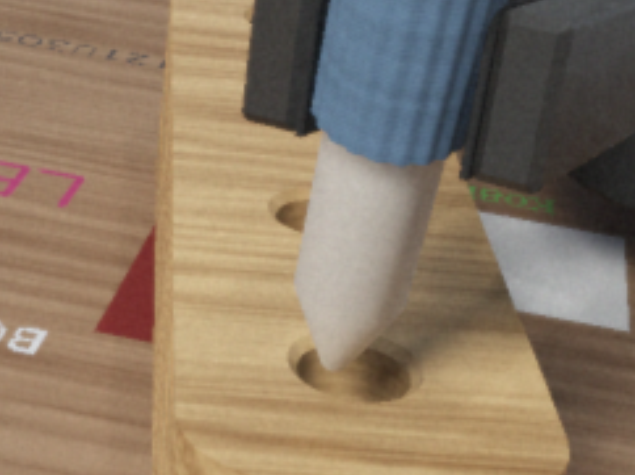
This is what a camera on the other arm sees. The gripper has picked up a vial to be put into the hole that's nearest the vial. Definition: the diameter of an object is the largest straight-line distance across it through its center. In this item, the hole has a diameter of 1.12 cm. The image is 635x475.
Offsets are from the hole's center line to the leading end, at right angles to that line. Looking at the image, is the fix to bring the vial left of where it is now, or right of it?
The fix is to bring it right.
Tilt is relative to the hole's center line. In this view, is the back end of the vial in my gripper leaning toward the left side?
No
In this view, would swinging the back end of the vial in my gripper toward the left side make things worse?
No
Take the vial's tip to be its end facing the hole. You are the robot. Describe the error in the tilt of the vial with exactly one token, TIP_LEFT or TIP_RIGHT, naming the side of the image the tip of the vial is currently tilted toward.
TIP_LEFT
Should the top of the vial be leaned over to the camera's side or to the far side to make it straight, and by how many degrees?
To the far side, 13 degrees.
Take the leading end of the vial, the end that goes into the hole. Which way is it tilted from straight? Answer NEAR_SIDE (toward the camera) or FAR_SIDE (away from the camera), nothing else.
FAR_SIDE
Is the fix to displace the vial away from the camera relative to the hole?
Yes
